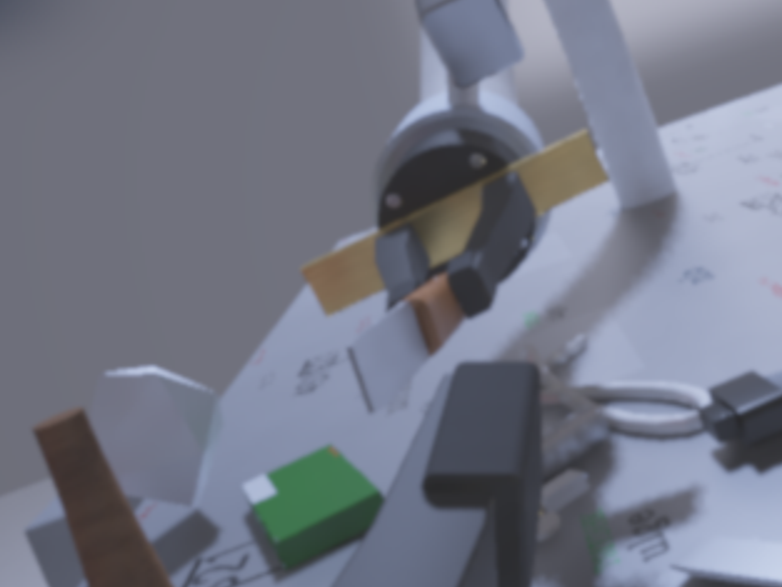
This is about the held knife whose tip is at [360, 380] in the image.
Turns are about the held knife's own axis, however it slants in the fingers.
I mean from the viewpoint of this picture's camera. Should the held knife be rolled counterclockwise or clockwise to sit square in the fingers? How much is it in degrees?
6.8° counterclockwise
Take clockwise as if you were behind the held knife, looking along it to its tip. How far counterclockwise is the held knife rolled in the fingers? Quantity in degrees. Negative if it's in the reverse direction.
6.8
